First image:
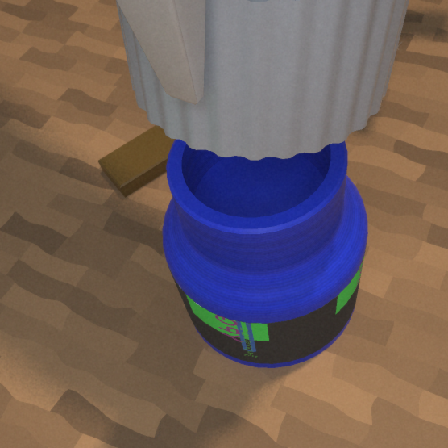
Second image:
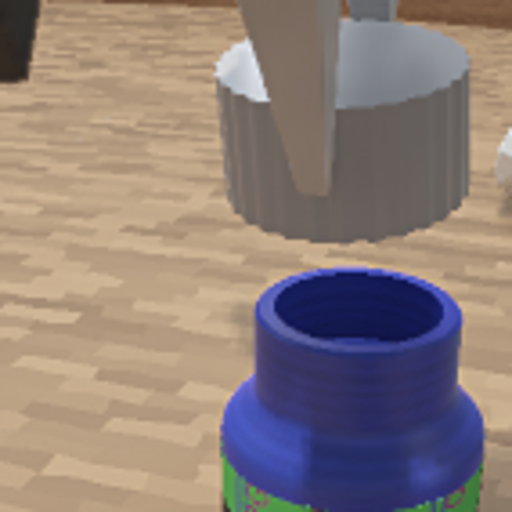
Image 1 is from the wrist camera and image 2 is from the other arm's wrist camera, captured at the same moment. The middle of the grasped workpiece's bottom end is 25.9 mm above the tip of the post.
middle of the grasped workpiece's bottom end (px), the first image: (258, 73)
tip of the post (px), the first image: (255, 156)
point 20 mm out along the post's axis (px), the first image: (247, 89)
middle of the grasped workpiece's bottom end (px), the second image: (347, 184)
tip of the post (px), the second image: (359, 306)
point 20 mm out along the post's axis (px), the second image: (362, 216)
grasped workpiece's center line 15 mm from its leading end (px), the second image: (344, 116)
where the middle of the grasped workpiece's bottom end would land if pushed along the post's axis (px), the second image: (343, 302)
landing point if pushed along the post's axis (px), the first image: (266, 163)

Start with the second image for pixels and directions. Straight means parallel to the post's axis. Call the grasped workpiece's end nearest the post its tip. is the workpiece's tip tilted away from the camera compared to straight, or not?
yes

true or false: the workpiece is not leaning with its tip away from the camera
false

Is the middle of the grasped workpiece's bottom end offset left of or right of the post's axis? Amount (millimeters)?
left, 3 mm

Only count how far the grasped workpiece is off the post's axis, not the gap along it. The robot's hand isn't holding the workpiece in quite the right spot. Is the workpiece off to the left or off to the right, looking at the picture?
It's off to the left.

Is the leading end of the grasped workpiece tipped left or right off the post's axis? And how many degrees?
right, 3.8°

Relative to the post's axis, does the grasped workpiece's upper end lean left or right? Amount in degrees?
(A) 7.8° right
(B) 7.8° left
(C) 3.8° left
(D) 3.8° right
C

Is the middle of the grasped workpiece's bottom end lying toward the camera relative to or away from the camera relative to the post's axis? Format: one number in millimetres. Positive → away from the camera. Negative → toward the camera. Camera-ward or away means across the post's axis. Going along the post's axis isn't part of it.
2
